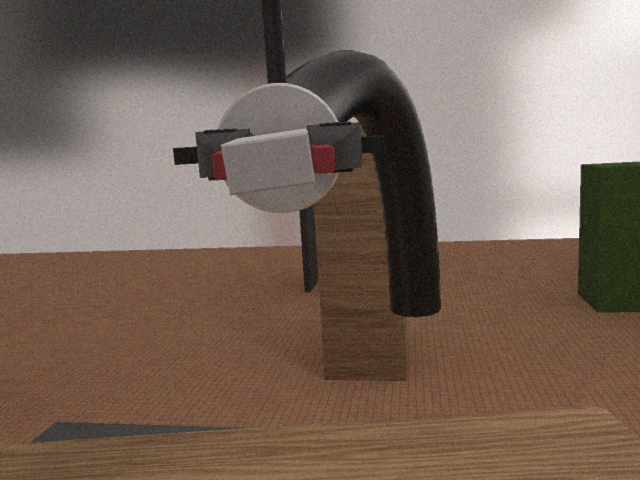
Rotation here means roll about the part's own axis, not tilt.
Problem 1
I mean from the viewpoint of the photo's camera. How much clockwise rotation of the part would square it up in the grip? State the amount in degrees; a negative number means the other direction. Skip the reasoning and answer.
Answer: 5

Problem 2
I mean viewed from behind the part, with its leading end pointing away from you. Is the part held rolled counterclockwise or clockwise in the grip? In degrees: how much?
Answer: Clockwise, 5 degrees

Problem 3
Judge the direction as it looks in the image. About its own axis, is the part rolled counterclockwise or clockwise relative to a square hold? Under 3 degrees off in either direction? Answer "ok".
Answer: Counterclockwise
